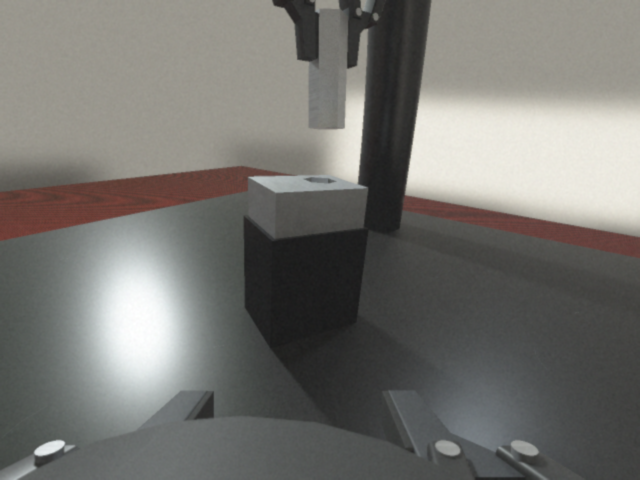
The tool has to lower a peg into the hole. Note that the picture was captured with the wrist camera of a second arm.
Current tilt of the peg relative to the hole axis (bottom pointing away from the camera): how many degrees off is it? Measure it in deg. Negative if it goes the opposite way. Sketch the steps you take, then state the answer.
If it were straight, the peg would be seen about 89° from end-on
It's seen about 94° from end-on
Its back end leans 94 - 89 = 5° away from the camera, so its bottom points towards the camera
=> -5

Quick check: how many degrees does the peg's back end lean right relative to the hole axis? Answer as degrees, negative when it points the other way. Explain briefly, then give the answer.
Bottom at [326, 128]
50 mm back along its center line: [328, 50]
If it were straight, that would be at [332, 49]
The difference has a component of 4.5 px left
At about 1.48 px/mm, that's 4.5 / 1.48 = 3.0 mm
Its back end leans asin(3.0 / 50) = 3° that way, so its bottom points right
=> -3

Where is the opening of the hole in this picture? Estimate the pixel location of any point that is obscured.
[319, 180]

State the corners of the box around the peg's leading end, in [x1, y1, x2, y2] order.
[309, 127, 343, 129]

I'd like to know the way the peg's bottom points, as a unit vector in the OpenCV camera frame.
[-0.01, 0.96, 0.27]

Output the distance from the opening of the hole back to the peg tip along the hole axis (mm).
38.3 mm

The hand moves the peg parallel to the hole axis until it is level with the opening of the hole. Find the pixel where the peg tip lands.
[322, 181]

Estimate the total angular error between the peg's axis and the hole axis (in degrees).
6 degrees
